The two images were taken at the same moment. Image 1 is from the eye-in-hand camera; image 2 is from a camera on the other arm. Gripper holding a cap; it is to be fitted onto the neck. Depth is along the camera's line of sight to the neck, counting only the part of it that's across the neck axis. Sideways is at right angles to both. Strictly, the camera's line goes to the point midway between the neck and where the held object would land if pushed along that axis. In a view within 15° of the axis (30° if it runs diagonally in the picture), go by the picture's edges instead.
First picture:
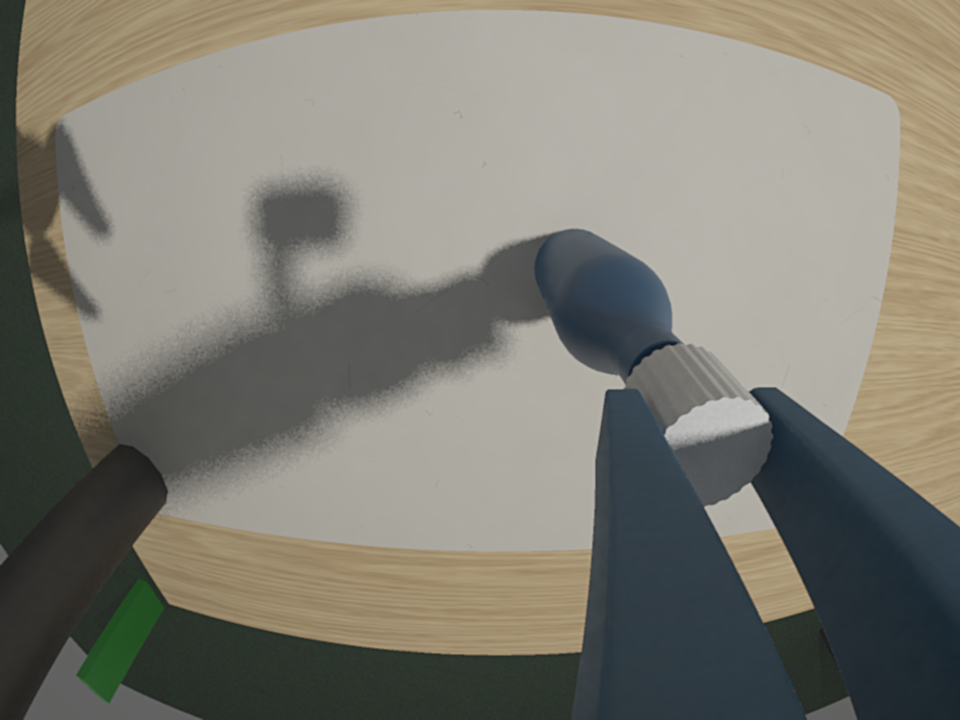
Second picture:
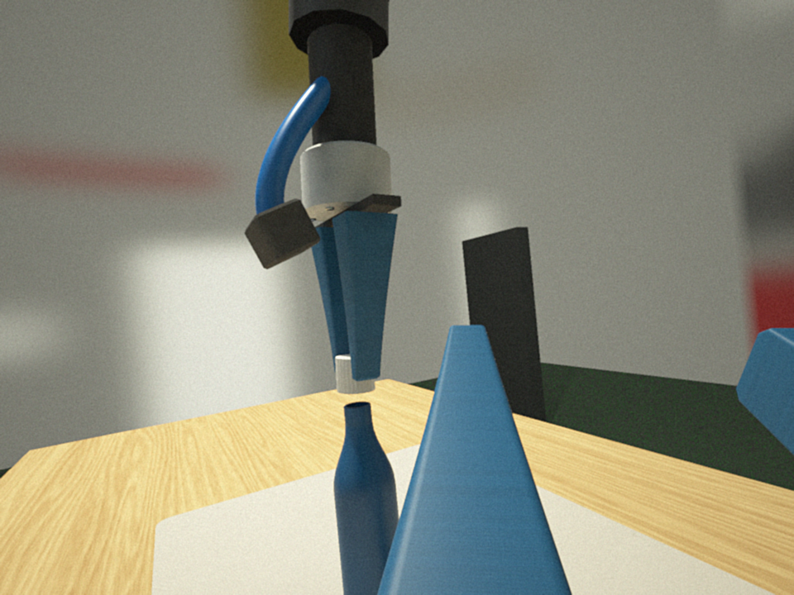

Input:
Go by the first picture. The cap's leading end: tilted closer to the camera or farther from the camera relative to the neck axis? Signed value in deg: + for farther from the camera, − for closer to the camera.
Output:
-1
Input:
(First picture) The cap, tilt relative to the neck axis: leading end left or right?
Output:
right
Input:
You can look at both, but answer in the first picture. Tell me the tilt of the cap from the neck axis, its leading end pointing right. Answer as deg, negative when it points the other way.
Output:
+2
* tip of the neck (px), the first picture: (663, 377)
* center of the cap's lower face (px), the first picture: (674, 396)
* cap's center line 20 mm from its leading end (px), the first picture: (710, 453)
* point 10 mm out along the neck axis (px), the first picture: (679, 397)
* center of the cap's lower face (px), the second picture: (356, 390)
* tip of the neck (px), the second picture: (357, 404)
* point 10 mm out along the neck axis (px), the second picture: (355, 388)
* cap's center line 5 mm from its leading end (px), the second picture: (355, 382)
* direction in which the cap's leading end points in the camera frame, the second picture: [0.05, 1.00, 0.00]
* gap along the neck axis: 9 mm
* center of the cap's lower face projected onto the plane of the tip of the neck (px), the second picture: (357, 404)
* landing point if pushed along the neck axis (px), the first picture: (660, 377)
